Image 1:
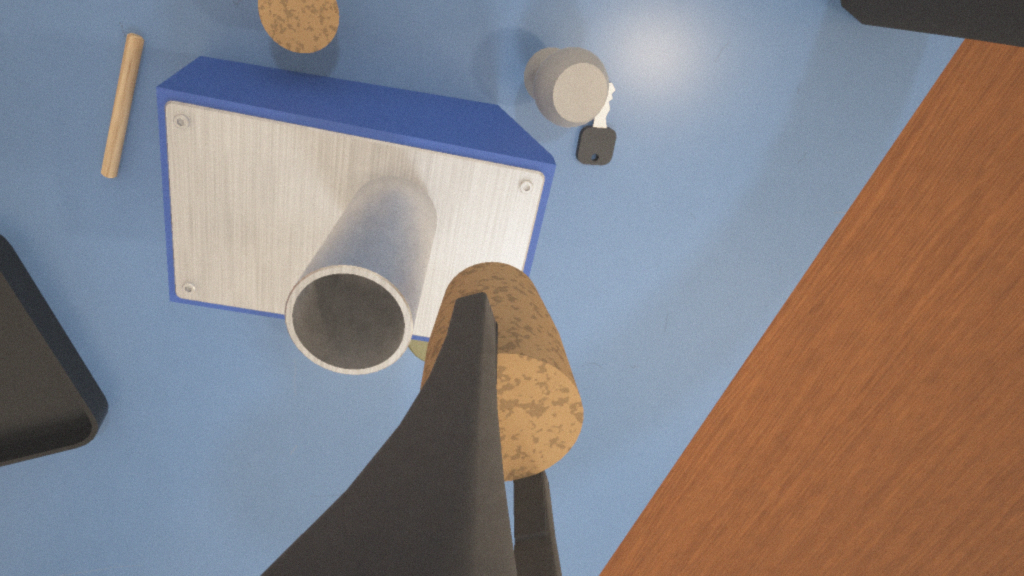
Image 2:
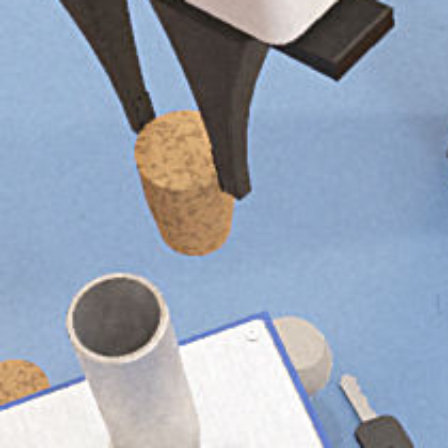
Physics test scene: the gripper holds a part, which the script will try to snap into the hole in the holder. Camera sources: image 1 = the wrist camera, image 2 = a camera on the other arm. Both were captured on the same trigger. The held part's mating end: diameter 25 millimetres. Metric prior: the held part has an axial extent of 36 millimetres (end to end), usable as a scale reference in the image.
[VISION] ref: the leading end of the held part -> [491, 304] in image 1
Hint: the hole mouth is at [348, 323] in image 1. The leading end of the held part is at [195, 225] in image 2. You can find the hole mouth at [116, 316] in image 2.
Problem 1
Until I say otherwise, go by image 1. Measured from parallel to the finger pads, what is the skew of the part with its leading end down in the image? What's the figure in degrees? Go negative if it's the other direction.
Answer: -5

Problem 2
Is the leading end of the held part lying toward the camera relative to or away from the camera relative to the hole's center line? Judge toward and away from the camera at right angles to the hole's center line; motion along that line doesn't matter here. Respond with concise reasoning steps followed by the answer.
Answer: Image 1: leading end at [491, 304], hole at [348, 323]
Image 2: leading end at [195, 225], hole at [116, 316]
Let g be the gap along the axis, d the offset away from image 1's camera, and s the offset to the right in image 1
s ≈ 29.3 mm
In image 1 it looks -14.4 mm out along the axis: 0.54 g + 0.82 d - 0.16 s = -14.4
In image 2 it looks 16.6 mm out along the axis: 0.53 g - 0.84 d - 0.04 s = 16.6
Solving: g = 7.2 mm, d = -16.6 mm
Answer: Toward

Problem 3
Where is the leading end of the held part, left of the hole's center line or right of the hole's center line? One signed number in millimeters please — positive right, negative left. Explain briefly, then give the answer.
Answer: Leading end at [491, 304], hole at [348, 323]
Gap along the axis ≈ 7.2 mm
Pushed straight in, it lands at [491, 289]
Its miss has a component of 131.0 px right
Scale that way ≈ 4.47 px/mm
Offset = 131.0 / 4.47 = 29.3 mm
Answer: +29.3

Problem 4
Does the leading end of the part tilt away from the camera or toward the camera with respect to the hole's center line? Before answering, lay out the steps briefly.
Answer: Leading end at [491, 304]
30 mm back along its center line: [498, 396]
If it were straight, that would be at [491, 390]
The difference has a component of 4.4 px away from the camera
At about 4.94 px/mm, that's 4.4 / 4.94 = 0.9 mm
Its tail end leans asin(0.9 / 30) = 2° that way, so its leading end points toward the camera
Answer: Toward

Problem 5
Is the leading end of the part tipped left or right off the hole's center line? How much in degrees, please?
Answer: Left, 3°

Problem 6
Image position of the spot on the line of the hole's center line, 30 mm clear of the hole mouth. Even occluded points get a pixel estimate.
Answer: [313, 406]

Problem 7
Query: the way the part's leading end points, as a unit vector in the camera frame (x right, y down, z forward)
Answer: [-0.06, -0.49, 0.87]

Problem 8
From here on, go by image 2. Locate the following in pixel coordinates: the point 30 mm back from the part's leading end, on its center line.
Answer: [185, 163]

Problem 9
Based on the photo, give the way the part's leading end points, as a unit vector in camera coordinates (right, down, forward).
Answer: [0.20, 0.68, 0.70]

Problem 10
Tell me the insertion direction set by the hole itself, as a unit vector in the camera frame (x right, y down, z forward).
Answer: [0.25, 0.69, 0.68]

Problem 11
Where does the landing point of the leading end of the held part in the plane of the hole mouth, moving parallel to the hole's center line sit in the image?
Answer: [198, 239]

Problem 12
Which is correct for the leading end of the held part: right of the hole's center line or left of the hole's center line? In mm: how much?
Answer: Right, 28.8 mm

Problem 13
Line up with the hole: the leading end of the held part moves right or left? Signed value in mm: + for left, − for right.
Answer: +28.8

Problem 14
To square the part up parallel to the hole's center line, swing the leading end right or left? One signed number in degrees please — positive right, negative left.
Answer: +3

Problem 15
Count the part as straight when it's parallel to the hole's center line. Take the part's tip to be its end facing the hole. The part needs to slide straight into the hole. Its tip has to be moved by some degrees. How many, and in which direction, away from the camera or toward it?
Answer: 2 degrees, toward the camera.
